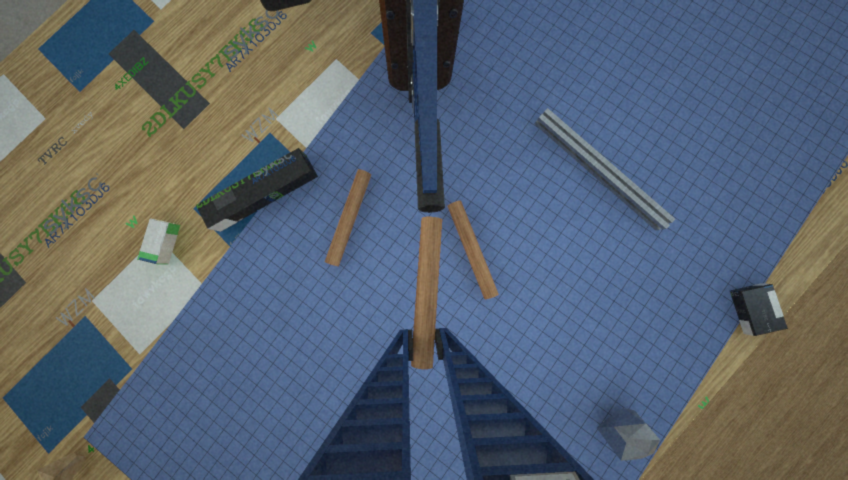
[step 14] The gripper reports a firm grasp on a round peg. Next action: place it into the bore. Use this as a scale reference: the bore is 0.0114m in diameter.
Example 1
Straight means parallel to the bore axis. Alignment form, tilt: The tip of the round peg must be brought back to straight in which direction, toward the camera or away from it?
The tip must be brought back 4° away from the camera.
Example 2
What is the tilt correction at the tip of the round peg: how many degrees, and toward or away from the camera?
4° away from the camera
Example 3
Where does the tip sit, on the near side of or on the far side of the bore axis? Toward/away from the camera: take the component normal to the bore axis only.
Far side
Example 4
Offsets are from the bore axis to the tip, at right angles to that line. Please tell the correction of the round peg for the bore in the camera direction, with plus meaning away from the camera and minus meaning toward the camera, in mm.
-2.7 mm
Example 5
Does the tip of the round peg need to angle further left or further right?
Further left
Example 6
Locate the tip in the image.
(431, 218)
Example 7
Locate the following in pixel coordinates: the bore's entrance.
(431, 208)
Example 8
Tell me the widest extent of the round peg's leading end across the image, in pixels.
21 px
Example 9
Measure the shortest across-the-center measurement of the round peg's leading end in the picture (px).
4 px
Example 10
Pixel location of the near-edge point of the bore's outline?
(431, 205)
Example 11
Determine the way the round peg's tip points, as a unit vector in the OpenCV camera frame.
[0.07, -0.99, 0.12]
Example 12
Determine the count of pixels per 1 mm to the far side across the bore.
0.6
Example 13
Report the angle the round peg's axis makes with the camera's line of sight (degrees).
78°
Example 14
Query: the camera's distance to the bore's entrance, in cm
15.4 cm
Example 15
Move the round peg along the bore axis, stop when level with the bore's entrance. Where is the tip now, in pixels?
(431, 210)
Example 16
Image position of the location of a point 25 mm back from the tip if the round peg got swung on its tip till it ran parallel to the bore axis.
(434, 265)
